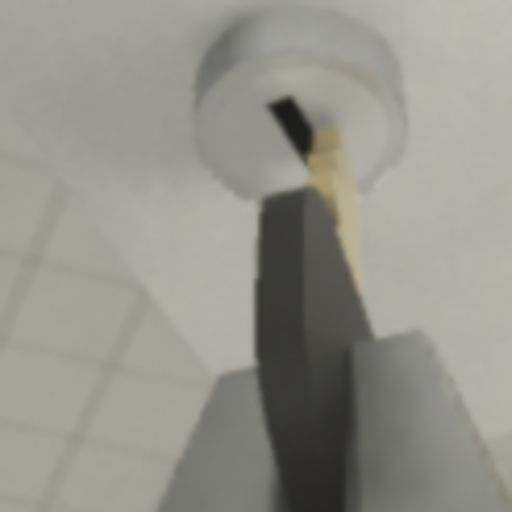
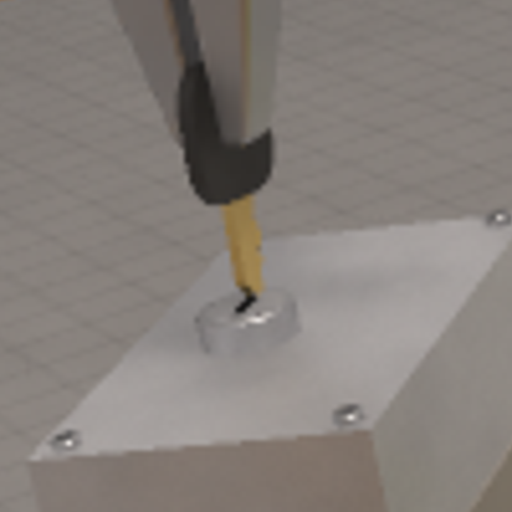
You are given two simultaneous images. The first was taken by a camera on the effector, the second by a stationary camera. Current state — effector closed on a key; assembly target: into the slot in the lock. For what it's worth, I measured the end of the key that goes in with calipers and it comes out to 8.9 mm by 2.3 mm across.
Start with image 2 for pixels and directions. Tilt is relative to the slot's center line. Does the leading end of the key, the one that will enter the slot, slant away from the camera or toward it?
toward
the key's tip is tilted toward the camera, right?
yes
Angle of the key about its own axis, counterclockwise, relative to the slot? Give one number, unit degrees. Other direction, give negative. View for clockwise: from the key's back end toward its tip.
-10
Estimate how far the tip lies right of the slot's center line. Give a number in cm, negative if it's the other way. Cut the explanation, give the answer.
0.24
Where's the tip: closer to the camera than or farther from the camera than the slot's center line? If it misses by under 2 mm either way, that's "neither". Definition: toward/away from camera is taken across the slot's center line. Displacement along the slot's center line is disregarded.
neither
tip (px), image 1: [330, 141]
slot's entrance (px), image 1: [301, 135]
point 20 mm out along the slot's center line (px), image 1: [310, 305]
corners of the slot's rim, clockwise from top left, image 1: [264, 104], [291, 93], [337, 165], [311, 175]
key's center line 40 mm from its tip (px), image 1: [335, 500]
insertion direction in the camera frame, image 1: [-0.06, -0.58, 0.81]
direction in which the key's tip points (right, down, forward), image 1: [-0.02, -0.49, 0.87]
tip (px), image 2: [255, 293]
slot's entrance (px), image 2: [244, 306]
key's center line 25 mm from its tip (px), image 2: [231, 160]
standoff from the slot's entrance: 0.22 cm
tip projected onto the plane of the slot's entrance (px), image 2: [257, 304]
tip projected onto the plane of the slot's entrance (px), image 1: [329, 124]
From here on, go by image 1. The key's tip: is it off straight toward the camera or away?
Away, by 6°.
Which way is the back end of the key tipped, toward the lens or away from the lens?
Toward the lens
